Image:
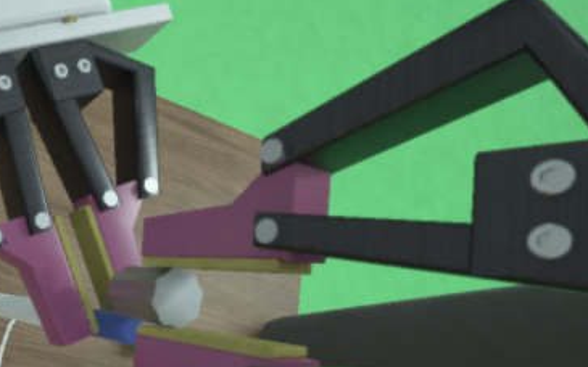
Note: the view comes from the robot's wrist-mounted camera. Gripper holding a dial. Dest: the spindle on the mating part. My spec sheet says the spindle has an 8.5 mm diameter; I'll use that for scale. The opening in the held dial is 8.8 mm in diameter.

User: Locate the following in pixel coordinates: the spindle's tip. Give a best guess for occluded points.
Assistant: [132, 329]

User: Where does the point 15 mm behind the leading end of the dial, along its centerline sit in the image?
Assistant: [162, 296]

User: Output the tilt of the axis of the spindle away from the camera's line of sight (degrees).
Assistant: 32

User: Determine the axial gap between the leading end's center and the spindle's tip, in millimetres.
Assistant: 0.6

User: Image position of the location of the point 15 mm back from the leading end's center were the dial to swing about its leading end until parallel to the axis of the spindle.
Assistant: [162, 294]

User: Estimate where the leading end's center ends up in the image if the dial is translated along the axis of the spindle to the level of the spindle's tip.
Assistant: [128, 292]

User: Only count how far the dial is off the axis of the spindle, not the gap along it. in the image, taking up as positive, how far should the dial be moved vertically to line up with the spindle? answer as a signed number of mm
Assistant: -9.9 mm

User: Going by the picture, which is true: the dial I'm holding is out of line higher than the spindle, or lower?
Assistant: higher

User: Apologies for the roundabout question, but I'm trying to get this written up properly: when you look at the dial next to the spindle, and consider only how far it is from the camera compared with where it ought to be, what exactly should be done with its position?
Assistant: Move it farther from the camera

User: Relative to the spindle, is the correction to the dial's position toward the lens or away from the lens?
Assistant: Away from the lens

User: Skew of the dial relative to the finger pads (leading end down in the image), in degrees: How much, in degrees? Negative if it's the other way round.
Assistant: 0

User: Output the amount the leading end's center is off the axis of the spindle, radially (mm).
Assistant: 10.2
